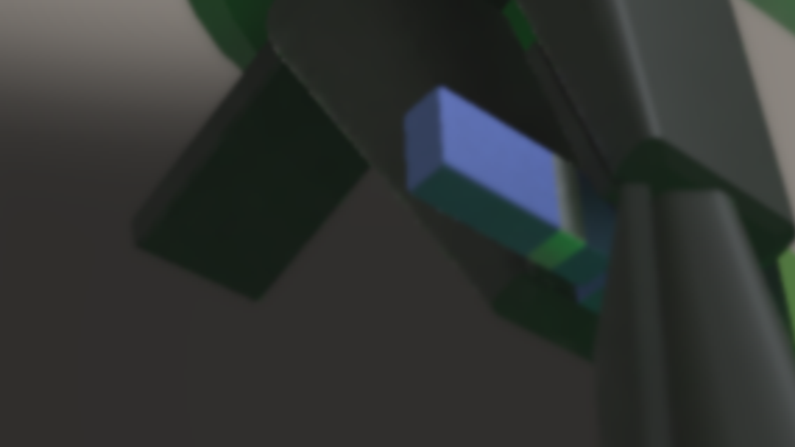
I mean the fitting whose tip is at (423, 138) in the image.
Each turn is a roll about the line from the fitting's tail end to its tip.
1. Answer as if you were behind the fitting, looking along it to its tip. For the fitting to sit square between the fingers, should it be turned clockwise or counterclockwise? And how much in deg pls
16° clockwise
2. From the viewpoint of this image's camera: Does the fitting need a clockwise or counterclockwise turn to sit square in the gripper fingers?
Counterclockwise
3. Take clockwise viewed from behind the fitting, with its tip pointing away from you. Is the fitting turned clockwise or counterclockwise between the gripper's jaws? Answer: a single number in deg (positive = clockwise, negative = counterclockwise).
-16
